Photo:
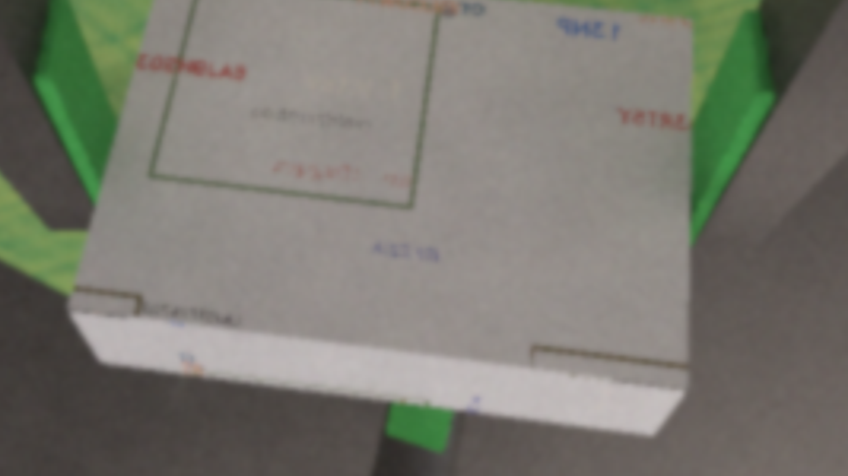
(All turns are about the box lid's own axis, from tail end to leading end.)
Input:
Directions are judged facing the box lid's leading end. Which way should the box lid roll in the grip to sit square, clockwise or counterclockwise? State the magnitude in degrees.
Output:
6 degrees clockwise
